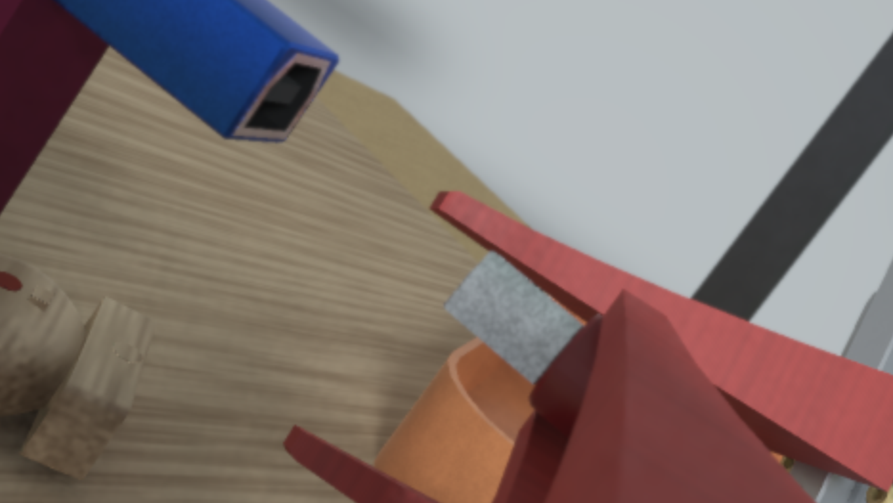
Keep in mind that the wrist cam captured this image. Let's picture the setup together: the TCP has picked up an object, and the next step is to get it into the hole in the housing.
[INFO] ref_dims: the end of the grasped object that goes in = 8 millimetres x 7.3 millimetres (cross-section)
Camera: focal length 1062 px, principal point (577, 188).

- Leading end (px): (473, 280)
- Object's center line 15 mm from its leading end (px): (586, 376)
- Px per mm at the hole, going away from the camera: 4.2
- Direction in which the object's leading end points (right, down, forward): [-0.77, -0.61, 0.18]
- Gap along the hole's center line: 0.0250 m
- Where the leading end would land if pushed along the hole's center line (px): (290, 134)
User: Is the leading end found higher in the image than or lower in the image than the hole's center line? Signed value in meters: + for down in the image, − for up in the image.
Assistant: +0.0028
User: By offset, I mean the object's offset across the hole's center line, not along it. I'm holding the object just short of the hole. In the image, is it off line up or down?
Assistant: down
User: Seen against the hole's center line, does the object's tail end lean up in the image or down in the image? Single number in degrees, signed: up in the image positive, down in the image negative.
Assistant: -1
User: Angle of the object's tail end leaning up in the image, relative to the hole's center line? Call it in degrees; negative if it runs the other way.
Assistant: -1
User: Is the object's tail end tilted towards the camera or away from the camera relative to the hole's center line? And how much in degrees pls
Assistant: Towards, 1°
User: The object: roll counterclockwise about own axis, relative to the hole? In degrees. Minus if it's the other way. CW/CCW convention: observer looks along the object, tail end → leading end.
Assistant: -12
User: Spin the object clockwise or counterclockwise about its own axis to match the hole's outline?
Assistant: Counterclockwise
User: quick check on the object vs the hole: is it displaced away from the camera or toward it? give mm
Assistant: away from the camera, 6.7 mm
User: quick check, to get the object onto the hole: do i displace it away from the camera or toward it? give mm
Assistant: toward the camera, 6.7 mm
